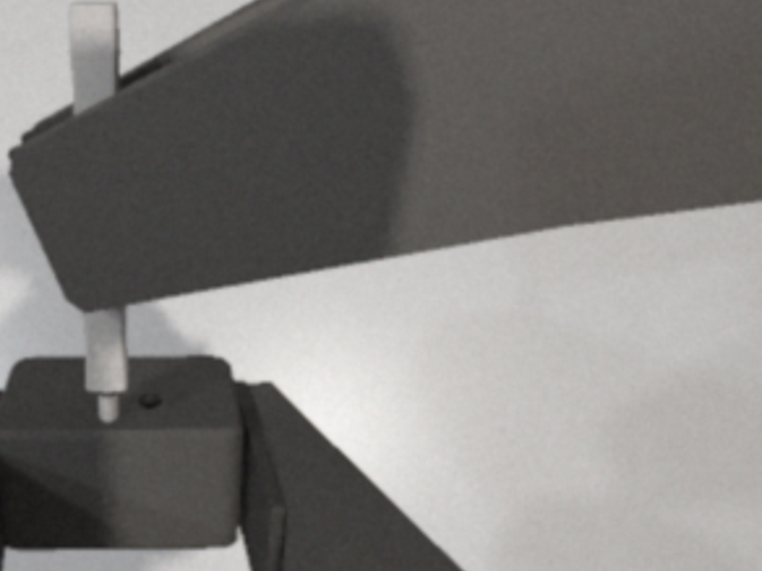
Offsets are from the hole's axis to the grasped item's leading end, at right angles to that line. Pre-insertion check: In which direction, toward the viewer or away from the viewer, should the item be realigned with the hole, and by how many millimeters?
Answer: Away from the viewer, 3.3 mm
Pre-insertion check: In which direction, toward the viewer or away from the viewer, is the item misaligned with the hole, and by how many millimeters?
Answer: Toward the viewer, 3.3 mm
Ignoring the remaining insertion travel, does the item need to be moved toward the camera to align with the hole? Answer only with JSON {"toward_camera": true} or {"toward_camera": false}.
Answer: {"toward_camera": false}
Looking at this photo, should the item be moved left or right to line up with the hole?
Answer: It should be moved right.
